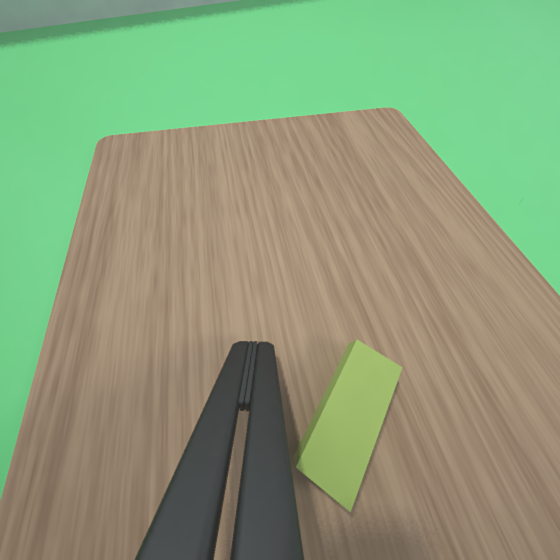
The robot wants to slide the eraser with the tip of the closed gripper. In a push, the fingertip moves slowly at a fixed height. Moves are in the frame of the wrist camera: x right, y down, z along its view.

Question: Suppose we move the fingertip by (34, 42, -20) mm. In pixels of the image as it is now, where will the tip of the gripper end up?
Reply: (346, 483)

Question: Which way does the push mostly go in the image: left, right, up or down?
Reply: down

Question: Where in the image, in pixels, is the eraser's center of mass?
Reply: (349, 410)

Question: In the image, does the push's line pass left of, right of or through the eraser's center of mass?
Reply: Left of it

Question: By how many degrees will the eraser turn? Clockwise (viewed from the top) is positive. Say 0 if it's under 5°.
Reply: -46

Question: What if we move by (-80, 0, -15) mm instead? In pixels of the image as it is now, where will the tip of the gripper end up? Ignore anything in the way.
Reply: (31, 357)
